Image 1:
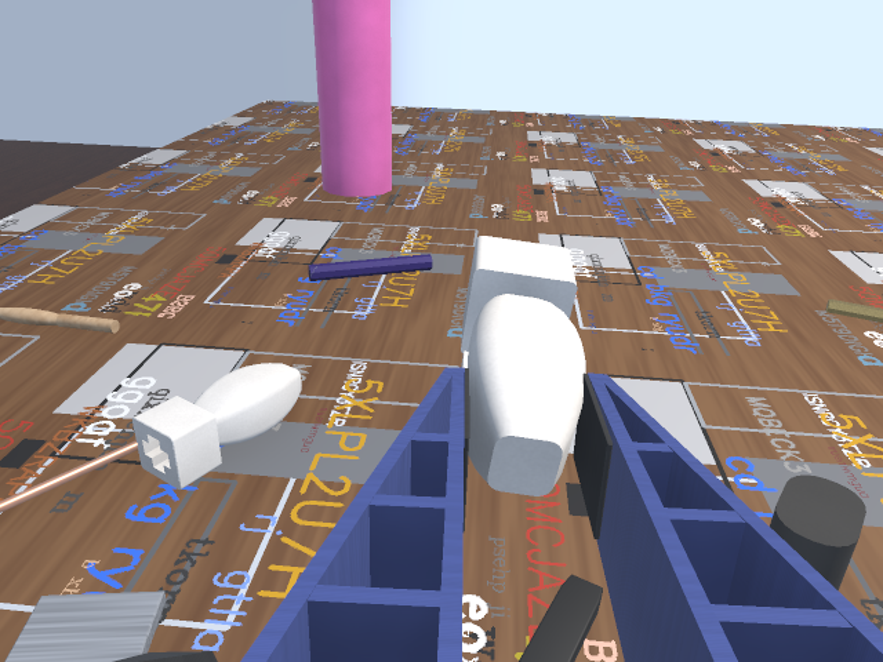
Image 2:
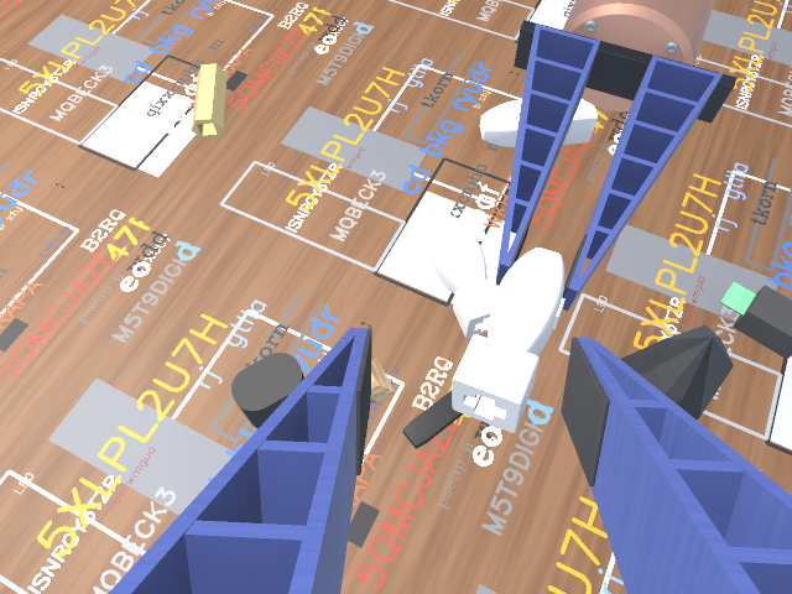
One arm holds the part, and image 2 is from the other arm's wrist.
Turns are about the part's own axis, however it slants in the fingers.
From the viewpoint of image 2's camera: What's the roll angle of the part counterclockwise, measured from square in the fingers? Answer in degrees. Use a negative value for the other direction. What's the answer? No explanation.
6
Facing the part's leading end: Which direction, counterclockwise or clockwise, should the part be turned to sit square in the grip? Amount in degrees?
6° clockwise
